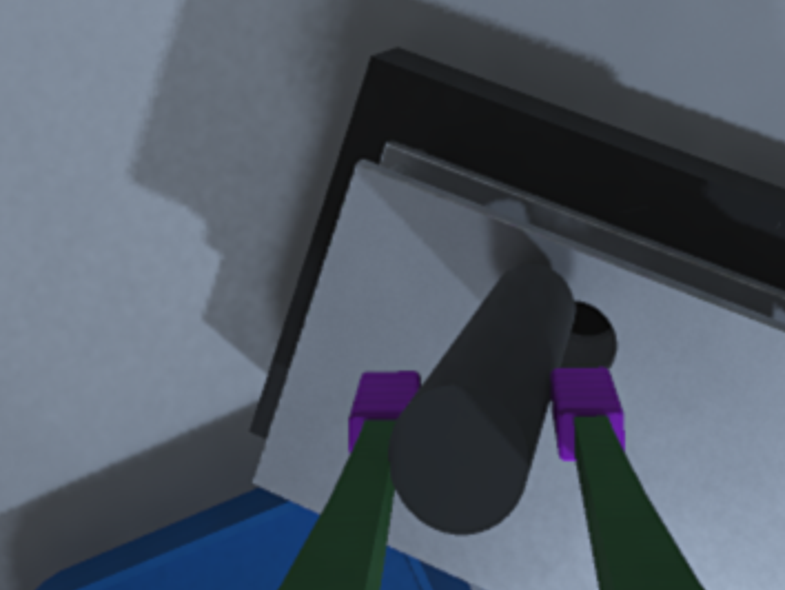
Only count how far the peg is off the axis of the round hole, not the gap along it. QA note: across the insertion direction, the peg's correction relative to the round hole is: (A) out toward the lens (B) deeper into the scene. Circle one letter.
B
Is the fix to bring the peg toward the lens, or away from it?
Away from the lens, 5.8 mm.
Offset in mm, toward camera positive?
5.8 mm
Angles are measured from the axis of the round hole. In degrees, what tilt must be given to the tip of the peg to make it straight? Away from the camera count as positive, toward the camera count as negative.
-7°
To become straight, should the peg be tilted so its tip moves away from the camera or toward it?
It should be tilted so its tip moves toward the camera.
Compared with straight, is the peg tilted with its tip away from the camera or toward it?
It's tilted with its tip away from the camera.
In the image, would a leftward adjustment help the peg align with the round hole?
No
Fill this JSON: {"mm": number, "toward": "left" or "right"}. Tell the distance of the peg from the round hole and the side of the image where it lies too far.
{"mm": 10.1, "toward": "left"}
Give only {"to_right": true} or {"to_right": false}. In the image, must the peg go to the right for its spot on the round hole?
{"to_right": true}
